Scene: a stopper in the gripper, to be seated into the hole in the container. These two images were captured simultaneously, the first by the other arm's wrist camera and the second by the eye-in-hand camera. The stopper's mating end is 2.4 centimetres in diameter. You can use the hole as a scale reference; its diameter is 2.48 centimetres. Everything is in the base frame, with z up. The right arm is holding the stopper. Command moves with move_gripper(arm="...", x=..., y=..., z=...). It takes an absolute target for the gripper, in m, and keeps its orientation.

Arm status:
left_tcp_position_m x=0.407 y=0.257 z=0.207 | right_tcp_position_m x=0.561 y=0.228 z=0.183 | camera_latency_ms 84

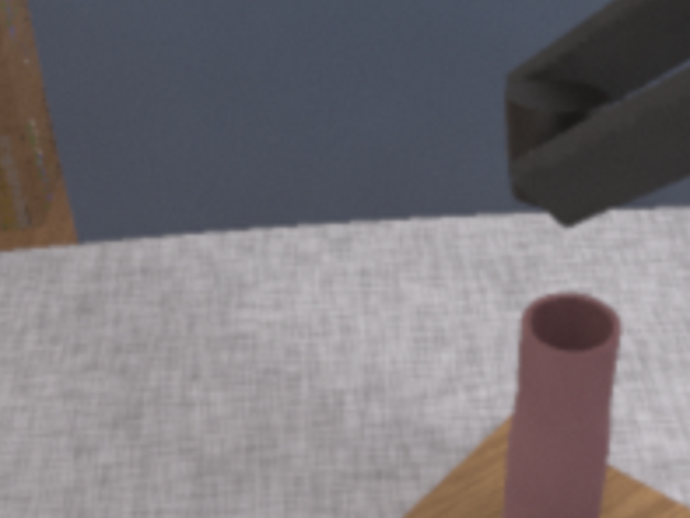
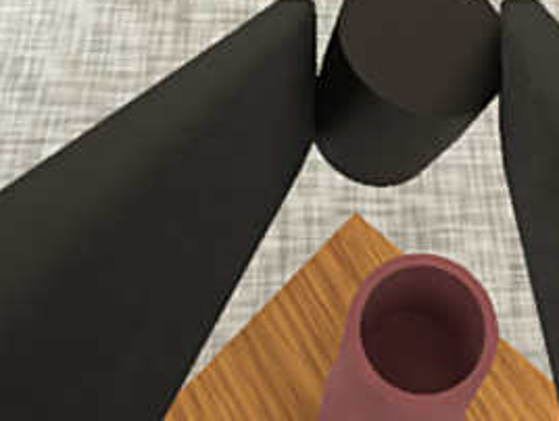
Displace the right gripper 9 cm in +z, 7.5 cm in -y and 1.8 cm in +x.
move_gripper(arm="right", x=0.579, y=0.153, z=0.273)
